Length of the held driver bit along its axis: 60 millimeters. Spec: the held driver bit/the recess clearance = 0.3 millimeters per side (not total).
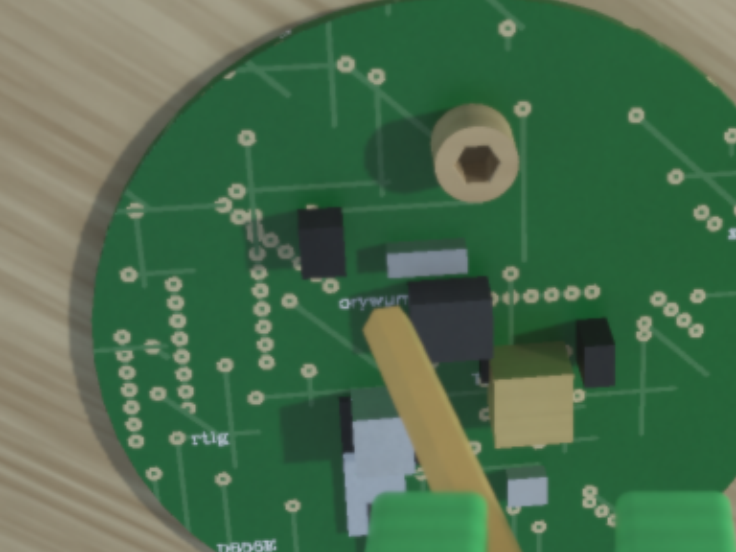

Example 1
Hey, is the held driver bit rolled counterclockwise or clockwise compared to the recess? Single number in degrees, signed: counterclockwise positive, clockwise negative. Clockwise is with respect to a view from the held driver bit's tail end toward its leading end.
0
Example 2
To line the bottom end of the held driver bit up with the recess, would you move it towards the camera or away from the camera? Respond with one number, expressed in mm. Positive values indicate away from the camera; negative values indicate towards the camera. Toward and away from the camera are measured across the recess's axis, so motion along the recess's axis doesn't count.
7
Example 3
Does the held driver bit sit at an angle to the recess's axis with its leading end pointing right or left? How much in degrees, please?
9 degrees left
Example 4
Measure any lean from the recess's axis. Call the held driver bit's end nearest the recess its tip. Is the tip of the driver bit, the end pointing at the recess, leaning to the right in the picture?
No
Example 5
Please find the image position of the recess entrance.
(477, 164)
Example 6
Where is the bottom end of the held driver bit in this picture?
(386, 324)
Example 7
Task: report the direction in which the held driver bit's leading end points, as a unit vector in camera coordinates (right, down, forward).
[-0.30, -0.43, 0.85]
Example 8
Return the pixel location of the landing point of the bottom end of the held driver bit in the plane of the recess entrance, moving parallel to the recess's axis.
(363, 118)
